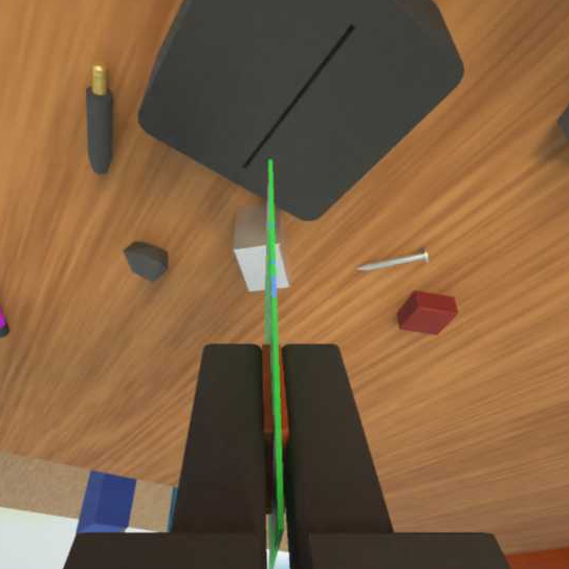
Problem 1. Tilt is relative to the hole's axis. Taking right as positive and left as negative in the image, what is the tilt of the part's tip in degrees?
-2°
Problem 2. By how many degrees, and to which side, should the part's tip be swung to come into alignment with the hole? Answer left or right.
2 degrees, right
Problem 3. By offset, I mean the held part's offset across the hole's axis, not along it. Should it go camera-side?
Yes.
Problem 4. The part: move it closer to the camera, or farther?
Closer
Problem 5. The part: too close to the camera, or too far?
Too far
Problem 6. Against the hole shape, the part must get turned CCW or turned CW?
CW
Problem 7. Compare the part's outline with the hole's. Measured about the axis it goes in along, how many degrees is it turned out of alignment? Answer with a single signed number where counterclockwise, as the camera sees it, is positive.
+34 degrees
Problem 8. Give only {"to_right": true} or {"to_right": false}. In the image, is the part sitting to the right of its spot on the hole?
{"to_right": false}
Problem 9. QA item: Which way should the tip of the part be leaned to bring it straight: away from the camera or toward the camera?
The tip should be leaned 2° away from the camera.
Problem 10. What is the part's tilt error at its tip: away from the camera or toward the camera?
The tip is off by 2° toward the camera.
